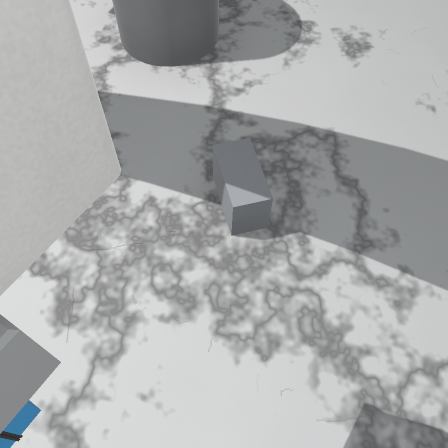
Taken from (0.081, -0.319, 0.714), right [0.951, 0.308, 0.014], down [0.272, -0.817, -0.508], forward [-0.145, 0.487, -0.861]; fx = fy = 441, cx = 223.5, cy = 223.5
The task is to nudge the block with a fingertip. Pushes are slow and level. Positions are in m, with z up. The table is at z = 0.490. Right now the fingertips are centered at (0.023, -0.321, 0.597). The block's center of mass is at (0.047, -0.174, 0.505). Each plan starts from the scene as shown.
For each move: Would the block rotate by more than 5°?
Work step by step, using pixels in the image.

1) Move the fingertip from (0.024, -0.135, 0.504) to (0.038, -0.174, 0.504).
Center of mass: (240, 187)
Path: (224, 131) to (225, 183)
Looking along the push, its line passes 0.009 m right of the center of mass.
Pushing on the right turns it counterclockwise.
Answer: Yes

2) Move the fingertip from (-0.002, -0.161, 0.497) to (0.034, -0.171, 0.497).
Center of mass: (240, 187)
Path: (170, 158) to (221, 185)
Looking along the push, its line passes 0.001 m right of the center of mass.
The fingertip meets that side 48° from head-on, so it slides along it, and the force ends up left of the center of mass.
That turns it clockwise.
Answer: Yes

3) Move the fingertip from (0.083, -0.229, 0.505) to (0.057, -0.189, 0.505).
Center of mass: (240, 187)
Path: (276, 290) to (249, 213)
The line of the push goes through the center of mass.
That leaves almost no lever to turn it.
Answer: No

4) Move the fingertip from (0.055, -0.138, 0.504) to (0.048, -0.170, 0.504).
Center of mass: (240, 187)
Path: (269, 146) to (245, 183)
Looking along the push, its line passes 0.001 m left of the center of mass.
The fingertip meets that side 46° from head-on, so it slides along it, and the force ends up right of the center of mass.
That turns it counterclockwise.
Answer: Yes

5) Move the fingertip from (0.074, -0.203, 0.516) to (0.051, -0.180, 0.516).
Center of mass: (240, 187)
Path: (275, 233) to (244, 186)
Looking along the push, its line passes 0.002 m left of the center of mass.
That leaves almost no lever to turn it.
Answer: No
